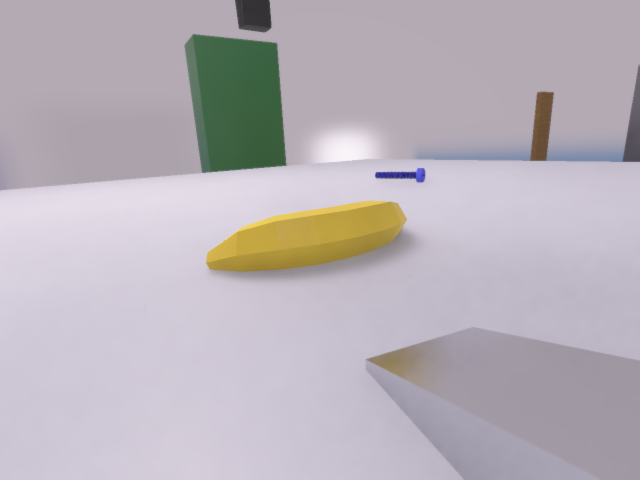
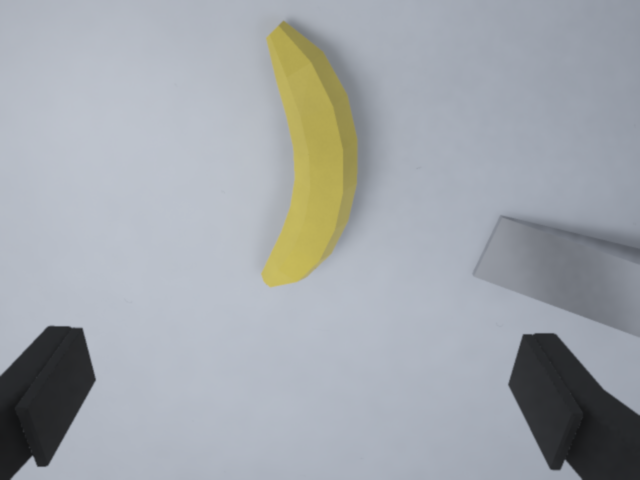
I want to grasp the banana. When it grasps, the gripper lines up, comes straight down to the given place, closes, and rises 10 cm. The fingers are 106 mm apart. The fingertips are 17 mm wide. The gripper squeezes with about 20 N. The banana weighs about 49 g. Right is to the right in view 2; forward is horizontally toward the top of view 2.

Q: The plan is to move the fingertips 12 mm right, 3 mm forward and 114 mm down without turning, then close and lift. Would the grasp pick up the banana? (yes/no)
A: yes
